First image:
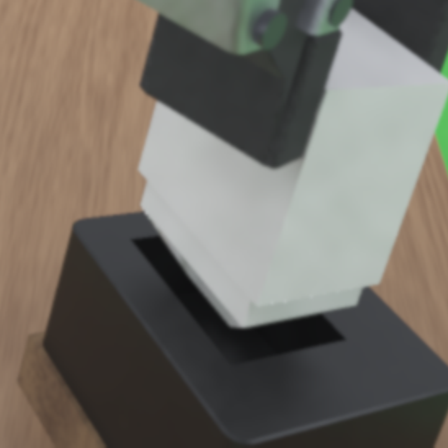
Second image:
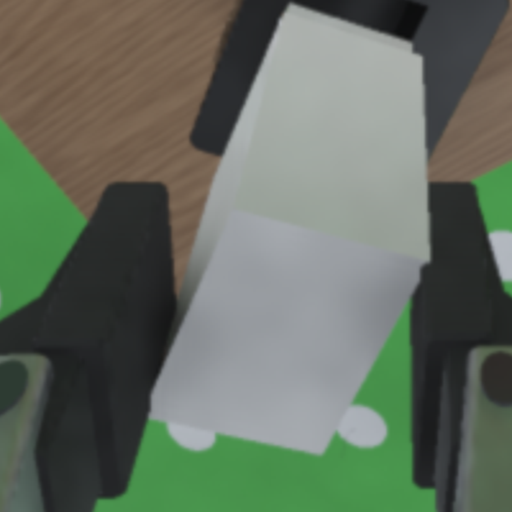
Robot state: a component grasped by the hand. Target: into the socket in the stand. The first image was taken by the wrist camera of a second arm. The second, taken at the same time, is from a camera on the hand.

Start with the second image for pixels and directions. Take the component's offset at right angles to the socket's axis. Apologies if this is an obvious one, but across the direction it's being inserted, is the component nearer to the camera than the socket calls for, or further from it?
further
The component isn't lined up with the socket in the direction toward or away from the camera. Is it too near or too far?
Too far
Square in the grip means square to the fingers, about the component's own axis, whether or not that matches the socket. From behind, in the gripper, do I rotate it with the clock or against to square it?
against
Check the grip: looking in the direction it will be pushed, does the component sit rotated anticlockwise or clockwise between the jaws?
It sits rotated clockwise between the jaws.
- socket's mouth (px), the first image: (235, 288)
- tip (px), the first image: (232, 296)
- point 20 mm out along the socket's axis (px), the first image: (268, 183)
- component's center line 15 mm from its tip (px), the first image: (256, 217)
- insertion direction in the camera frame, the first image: [-0.26, 0.91, 0.32]
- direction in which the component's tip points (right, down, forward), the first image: [-0.26, 0.91, 0.33]
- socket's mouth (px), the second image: (338, 56)
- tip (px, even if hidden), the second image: (324, 61)
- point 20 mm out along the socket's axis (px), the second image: (327, 142)
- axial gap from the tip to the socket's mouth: 0.2 mm
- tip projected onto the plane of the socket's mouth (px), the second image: (324, 60)
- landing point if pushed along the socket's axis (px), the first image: (231, 297)
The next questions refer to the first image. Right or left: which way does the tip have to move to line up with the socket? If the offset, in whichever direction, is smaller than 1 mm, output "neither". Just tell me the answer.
neither
